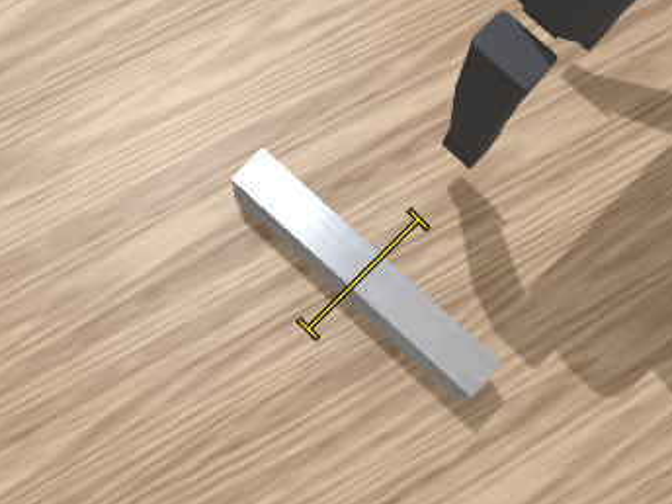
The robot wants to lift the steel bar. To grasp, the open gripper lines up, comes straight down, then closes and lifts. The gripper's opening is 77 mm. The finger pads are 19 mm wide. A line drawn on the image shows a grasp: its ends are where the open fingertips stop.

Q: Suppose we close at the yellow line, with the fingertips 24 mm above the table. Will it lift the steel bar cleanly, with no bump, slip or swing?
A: Yes
